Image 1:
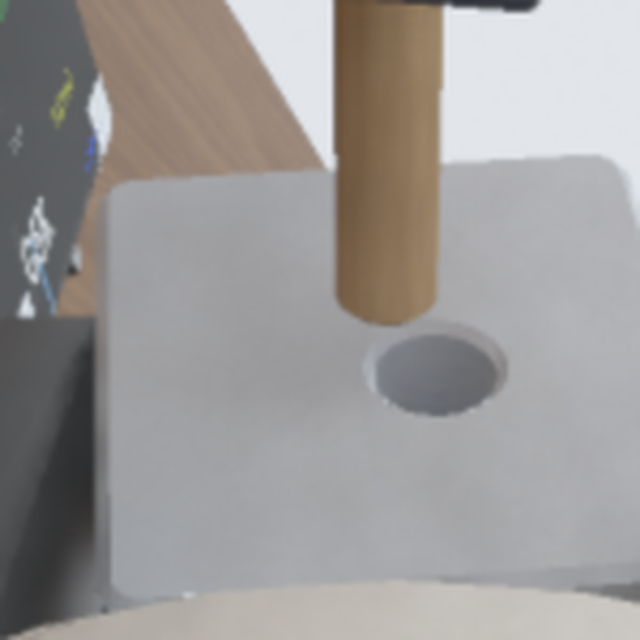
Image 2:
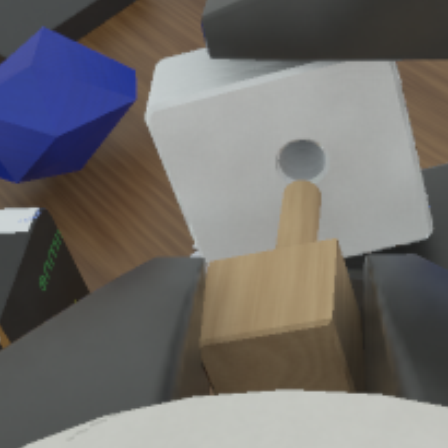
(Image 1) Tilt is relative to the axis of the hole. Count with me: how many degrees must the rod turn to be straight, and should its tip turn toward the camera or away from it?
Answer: 5 degrees, away from the camera.
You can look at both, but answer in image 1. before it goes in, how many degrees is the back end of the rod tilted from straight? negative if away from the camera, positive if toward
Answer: -5°
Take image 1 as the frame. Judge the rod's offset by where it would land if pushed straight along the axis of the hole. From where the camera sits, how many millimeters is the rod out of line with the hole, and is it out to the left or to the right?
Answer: 2.8 mm, to the left
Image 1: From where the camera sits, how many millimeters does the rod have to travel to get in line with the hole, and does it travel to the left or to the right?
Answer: 2.8 mm, to the right
